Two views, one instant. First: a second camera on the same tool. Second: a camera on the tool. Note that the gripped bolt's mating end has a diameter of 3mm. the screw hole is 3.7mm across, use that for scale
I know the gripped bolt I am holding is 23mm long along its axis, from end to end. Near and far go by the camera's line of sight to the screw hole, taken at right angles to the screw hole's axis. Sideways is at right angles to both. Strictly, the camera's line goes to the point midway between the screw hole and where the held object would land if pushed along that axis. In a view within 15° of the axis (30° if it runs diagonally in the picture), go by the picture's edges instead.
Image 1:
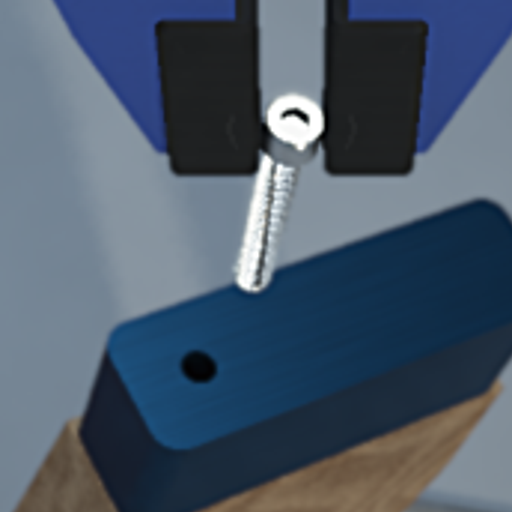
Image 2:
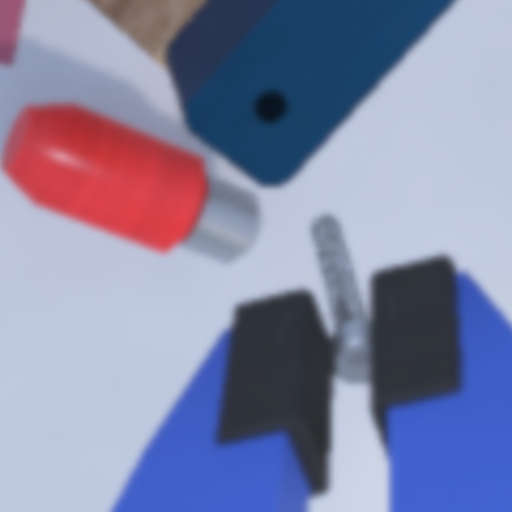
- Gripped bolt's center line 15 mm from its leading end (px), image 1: [278, 180]
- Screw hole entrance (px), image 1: [198, 367]
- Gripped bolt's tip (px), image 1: [252, 276]
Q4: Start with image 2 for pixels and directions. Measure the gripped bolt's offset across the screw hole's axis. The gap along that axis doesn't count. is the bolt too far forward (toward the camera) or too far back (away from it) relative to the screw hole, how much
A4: too far back, 3.6 mm
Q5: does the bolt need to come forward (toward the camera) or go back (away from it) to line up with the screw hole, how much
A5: forward, 3.6 mm
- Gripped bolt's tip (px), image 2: [325, 226]
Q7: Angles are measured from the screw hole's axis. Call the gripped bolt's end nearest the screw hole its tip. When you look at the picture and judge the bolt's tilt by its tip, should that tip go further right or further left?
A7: The tip should go further left.
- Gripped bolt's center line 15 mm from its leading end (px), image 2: [347, 311]
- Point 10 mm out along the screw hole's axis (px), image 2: [288, 142]
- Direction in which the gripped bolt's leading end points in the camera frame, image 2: [-0.11, -0.50, 0.86]
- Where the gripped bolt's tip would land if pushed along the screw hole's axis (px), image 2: [282, 135]
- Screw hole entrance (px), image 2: [271, 106]
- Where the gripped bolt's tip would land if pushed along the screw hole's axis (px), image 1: [199, 399]
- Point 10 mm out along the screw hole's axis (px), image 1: [220, 315]
